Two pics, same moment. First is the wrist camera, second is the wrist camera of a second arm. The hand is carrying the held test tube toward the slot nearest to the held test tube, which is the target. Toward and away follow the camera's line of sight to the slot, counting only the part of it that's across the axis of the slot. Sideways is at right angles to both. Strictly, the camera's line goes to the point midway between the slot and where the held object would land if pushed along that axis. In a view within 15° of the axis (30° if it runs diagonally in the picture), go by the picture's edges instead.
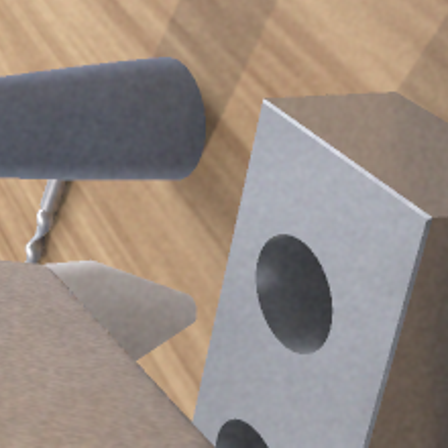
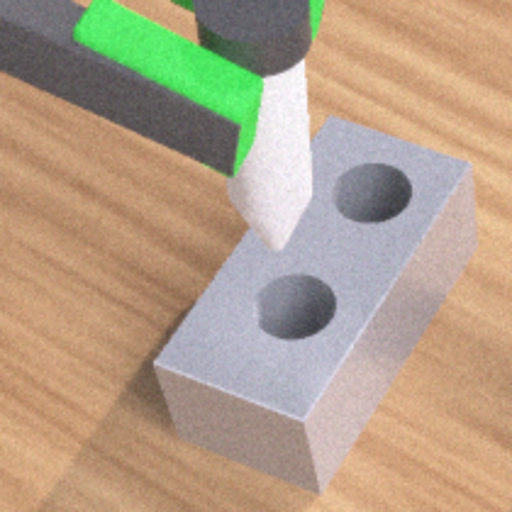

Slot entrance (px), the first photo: [292, 293]
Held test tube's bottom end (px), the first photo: [189, 308]
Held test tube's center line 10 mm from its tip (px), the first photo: [116, 316]
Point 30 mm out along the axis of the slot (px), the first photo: [88, 317]
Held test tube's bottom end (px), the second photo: [275, 242]
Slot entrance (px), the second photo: [294, 306]
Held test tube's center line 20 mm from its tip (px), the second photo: [266, 153]
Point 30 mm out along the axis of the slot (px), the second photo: [267, 183]
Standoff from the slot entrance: 16.2 mm
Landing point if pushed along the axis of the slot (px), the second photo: [289, 306]
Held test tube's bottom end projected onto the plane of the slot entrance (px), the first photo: [296, 295]
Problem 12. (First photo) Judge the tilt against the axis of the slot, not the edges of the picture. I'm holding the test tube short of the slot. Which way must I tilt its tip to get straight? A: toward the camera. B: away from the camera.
B
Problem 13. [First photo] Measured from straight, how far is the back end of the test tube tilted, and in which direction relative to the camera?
5°, away from the camera
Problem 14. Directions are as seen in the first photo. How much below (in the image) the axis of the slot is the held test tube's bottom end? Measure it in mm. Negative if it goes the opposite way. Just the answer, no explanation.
+0.3
